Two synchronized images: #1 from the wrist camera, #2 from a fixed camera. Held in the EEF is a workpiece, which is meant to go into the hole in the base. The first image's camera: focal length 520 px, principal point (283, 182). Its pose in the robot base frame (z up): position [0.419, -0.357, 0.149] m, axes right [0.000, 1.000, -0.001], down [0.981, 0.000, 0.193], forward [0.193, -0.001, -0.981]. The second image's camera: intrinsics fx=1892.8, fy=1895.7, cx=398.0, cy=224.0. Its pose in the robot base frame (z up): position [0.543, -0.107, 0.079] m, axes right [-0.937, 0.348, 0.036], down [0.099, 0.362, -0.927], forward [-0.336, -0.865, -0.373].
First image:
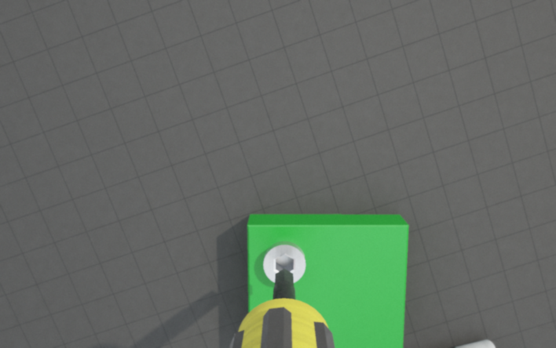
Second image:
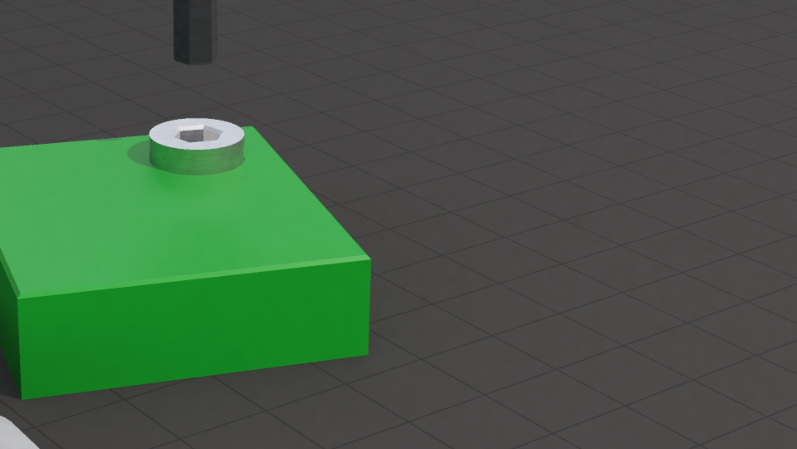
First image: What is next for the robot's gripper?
It's lined up and straight, so guide it straight in.
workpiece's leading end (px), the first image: (284, 278)
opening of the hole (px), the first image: (284, 265)
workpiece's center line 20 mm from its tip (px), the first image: (284, 306)
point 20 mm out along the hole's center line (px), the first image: (284, 289)
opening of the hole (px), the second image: (196, 133)
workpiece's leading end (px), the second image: (195, 60)
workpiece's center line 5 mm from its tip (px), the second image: (195, 26)
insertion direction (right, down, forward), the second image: [-0.04, 0.93, 0.37]
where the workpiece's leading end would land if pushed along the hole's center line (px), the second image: (195, 133)
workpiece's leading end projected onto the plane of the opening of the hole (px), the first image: (284, 265)
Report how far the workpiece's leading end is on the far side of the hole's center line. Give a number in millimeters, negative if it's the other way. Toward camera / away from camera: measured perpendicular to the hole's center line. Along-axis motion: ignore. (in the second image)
0.0
